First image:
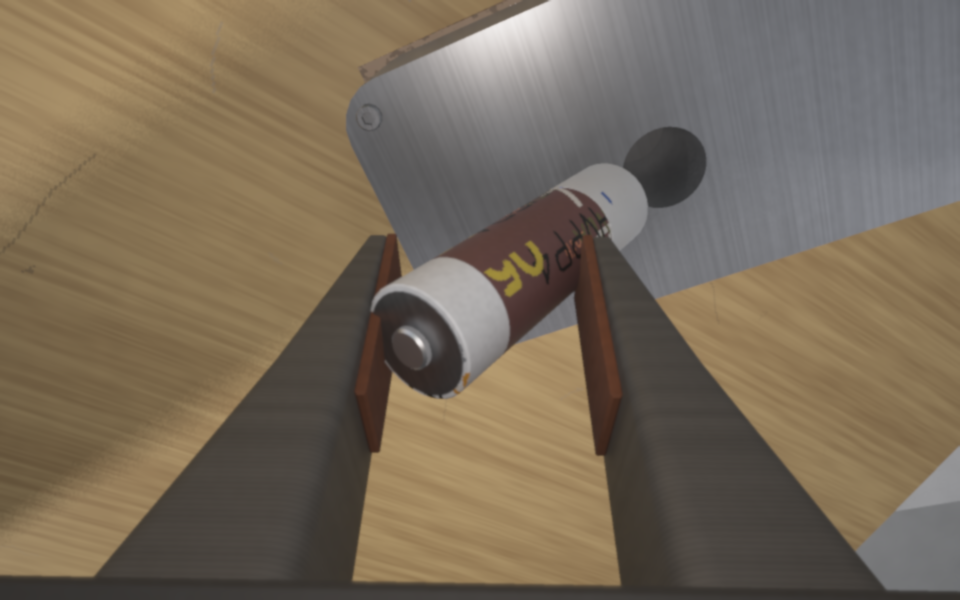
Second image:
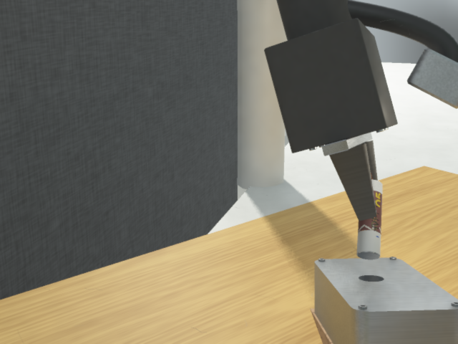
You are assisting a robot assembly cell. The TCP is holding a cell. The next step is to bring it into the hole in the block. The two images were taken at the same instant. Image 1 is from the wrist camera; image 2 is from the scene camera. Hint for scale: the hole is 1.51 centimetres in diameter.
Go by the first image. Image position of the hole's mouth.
[664, 168]
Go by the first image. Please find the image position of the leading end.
[607, 204]
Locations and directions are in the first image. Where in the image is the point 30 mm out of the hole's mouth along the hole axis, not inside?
[720, 231]
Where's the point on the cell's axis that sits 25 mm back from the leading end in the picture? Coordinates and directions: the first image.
[532, 259]
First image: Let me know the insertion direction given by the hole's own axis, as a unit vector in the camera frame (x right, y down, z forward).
[0.02, -0.48, 0.88]
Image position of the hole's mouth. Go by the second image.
[371, 278]
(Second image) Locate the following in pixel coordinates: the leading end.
[368, 255]
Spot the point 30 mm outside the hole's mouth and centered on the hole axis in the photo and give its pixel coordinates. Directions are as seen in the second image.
[371, 229]
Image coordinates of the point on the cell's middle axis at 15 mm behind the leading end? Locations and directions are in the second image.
[369, 233]
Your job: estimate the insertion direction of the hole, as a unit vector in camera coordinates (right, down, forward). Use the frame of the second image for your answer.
[0.01, 1.00, 0.10]
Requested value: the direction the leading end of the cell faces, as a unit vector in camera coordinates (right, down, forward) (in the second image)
[-0.14, 0.88, -0.46]
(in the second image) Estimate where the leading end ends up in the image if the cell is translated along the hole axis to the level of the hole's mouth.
[368, 273]
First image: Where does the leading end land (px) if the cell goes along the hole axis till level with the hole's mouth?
[597, 184]
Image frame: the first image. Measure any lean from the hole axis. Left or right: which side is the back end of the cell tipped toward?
Left
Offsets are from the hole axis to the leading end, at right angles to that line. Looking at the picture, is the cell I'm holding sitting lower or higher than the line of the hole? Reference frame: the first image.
lower
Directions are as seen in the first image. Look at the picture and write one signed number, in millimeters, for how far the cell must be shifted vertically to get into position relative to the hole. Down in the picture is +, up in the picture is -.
-3.1 mm
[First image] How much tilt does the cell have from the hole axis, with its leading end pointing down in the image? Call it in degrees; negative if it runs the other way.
-2
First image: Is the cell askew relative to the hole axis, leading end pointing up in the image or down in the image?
up
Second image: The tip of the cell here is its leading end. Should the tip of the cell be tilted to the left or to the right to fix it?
The tip should be tilted to the right.
